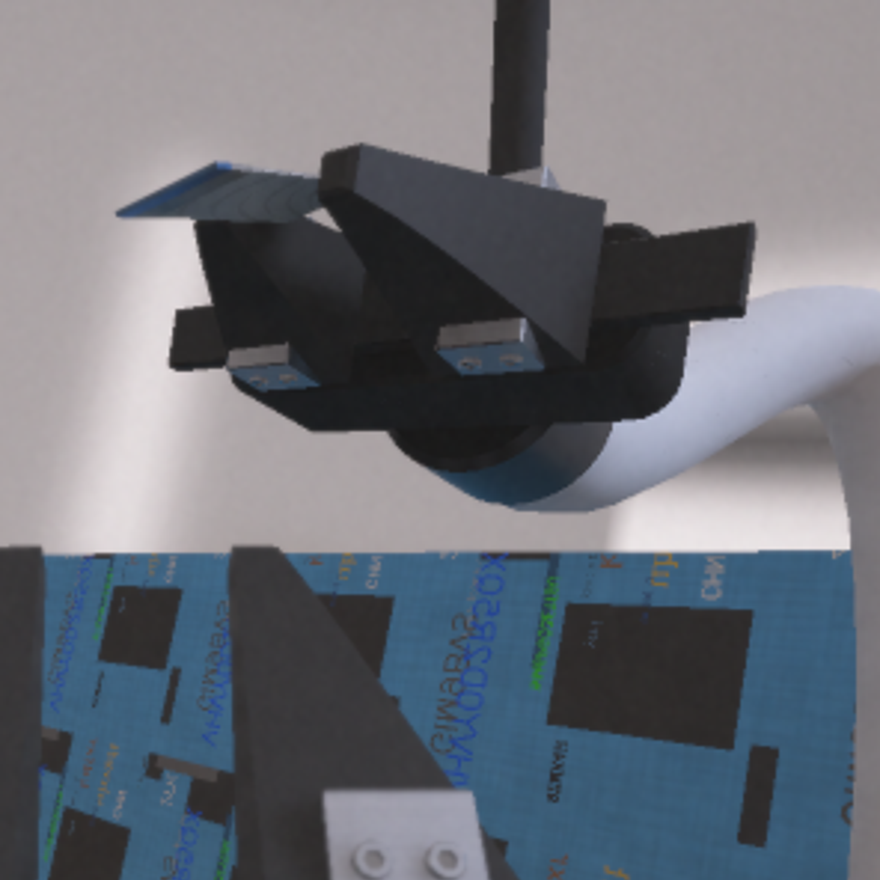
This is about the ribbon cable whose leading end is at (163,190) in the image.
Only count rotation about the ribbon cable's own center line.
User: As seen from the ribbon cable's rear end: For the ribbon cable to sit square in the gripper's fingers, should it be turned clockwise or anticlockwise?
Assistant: Anticlockwise

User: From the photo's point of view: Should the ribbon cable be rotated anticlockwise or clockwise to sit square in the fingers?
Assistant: Clockwise
